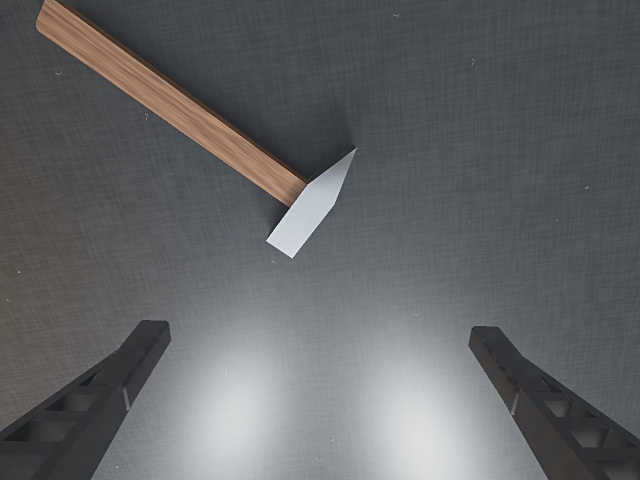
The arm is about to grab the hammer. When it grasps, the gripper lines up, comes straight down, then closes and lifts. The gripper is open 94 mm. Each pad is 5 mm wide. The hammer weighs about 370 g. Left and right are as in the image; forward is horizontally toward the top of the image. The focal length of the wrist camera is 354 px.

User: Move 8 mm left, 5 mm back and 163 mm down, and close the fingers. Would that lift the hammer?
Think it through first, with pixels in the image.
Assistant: Open fingertips: (243, 207) and (369, 210)
Their height above the table: 14 mm
Way in: clear.
The fingers overlap it by 10 mm from their tips.
Width at the pads: 33 mm
Once gripped, the pads press on it about 30° from head-on.
Weight: about 370 g
Center of mass: (295, 196), 12 mm horizontally from the middle of where it's gripped
The pads can hold that.
Answer: Yes.

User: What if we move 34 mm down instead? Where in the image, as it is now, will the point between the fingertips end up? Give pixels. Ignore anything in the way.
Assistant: (319, 283)

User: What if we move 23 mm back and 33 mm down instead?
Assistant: (320, 333)
